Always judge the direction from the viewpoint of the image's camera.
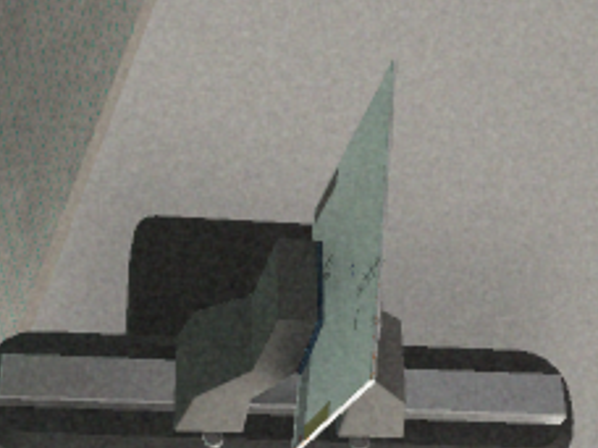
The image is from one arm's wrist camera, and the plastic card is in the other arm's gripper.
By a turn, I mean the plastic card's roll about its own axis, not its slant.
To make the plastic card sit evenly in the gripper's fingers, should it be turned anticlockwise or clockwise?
Anticlockwise
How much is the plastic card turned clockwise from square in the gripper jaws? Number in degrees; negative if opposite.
5
